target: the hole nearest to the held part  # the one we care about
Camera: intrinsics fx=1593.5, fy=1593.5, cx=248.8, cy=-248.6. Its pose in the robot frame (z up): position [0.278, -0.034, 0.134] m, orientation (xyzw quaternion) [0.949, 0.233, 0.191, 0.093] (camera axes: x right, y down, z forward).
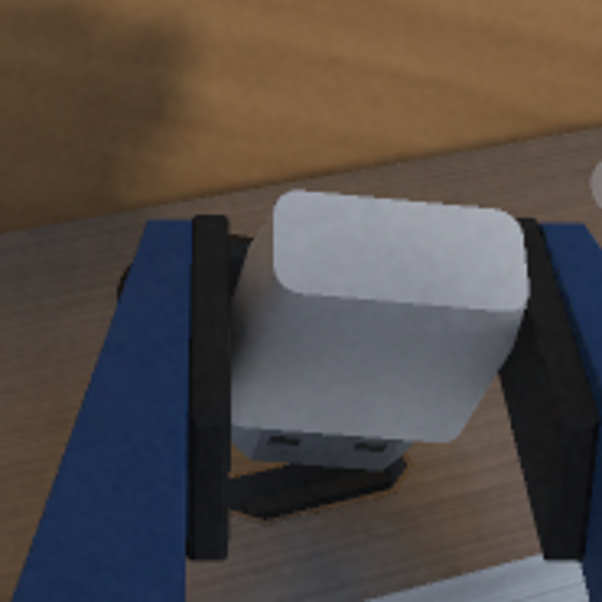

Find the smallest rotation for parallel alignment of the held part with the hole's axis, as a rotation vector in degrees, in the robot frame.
[-26, -15, -1]

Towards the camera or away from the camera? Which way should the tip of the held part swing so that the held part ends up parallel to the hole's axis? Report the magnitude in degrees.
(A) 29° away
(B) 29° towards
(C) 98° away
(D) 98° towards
B

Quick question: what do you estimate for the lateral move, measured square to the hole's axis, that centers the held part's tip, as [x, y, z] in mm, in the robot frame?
[0.1, 0.1, 0.1]

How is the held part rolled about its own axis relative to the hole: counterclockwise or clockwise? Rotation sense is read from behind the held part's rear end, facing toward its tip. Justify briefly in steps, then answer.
Across its tip, its midline runs from [222, 428] to [408, 443]
Matched to the hole, that would run from [225, 457] to [403, 414]
So it's rolled about 17° clockwise
=> clockwise

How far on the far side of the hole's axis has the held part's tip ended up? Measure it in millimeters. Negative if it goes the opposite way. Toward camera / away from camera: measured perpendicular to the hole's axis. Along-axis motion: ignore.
0.0

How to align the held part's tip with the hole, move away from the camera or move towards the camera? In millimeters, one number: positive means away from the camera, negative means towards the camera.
0.0

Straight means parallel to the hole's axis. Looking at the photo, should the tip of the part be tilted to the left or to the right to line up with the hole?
To the right.
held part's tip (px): [316, 435]
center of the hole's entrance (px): [316, 482]
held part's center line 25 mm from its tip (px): [387, 279]
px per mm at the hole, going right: 13.4
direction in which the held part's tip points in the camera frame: [-0.15, 0.69, 0.70]
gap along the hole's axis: 4.2 mm
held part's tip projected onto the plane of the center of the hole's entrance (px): [315, 482]
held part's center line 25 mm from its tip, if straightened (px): [322, 133]
